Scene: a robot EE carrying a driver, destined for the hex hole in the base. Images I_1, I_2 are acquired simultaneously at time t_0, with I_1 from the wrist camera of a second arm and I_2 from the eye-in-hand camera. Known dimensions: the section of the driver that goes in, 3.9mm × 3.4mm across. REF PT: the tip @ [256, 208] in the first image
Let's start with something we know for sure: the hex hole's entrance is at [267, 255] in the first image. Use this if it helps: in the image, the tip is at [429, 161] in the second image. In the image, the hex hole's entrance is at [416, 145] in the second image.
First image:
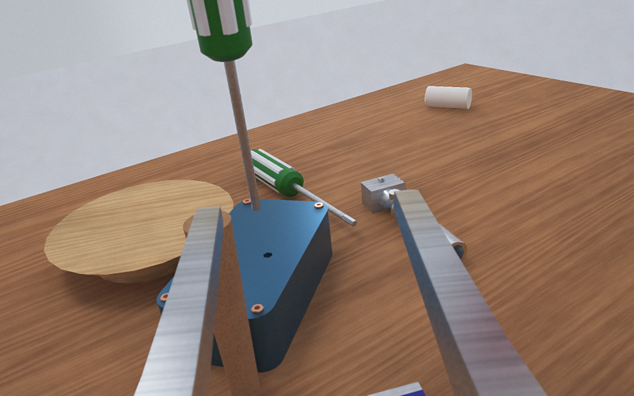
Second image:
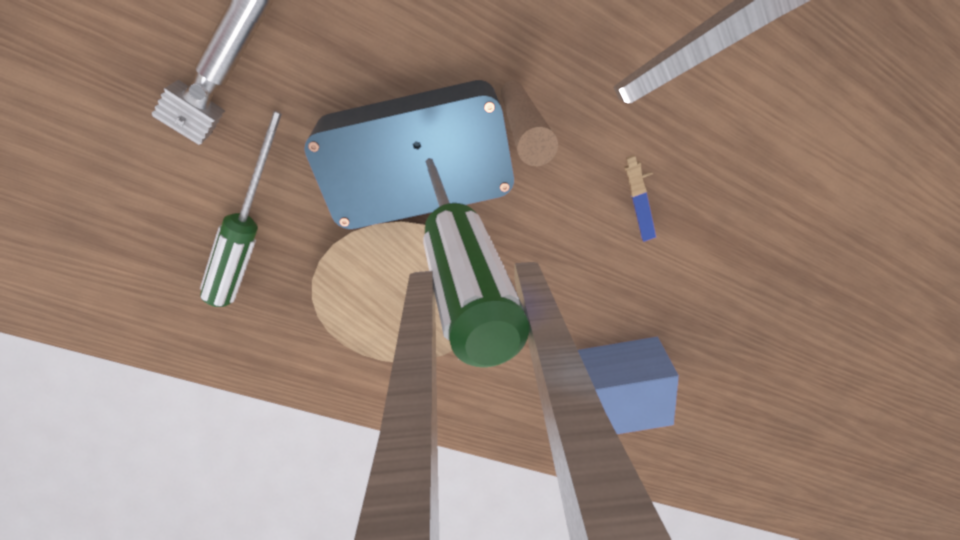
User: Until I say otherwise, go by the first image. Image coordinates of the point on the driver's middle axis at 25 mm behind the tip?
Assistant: [247, 157]
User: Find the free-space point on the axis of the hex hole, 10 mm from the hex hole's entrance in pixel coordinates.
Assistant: [264, 236]
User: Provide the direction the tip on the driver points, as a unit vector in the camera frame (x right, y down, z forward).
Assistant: [0.08, 0.81, 0.59]
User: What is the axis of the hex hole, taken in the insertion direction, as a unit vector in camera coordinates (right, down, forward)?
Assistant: [0.10, 0.88, 0.47]
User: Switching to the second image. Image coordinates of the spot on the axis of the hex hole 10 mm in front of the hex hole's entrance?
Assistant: [416, 153]
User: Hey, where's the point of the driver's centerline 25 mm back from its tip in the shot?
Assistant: [436, 181]
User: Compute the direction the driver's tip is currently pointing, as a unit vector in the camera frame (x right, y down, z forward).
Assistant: [-0.19, -0.49, 0.85]
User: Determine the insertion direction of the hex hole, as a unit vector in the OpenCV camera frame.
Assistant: [-0.08, -0.57, 0.82]
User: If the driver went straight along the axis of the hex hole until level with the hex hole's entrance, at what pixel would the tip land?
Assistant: [429, 138]
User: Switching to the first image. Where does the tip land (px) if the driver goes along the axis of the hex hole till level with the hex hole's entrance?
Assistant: [266, 263]
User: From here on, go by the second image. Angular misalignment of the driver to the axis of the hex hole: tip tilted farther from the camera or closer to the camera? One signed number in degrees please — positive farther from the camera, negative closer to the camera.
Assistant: 5
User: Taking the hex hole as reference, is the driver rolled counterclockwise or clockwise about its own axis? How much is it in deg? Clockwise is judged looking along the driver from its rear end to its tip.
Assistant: Hard to tell from this view: probably between 6° clockwise and 24° counterclockwise. I'd look again from closer, or from another side.
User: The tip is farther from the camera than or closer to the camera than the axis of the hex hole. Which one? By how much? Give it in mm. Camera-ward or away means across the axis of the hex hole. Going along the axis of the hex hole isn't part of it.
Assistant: 3.8 mm closer
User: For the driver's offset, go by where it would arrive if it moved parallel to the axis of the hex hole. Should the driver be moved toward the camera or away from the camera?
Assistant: away from the camera
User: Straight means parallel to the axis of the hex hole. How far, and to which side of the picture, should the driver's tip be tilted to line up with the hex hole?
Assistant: 6° to the right
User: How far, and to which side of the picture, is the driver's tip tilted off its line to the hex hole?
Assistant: 6° to the left
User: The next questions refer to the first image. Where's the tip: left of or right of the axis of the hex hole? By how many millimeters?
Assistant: 1.4 mm left
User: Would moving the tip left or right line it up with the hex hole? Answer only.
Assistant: Right
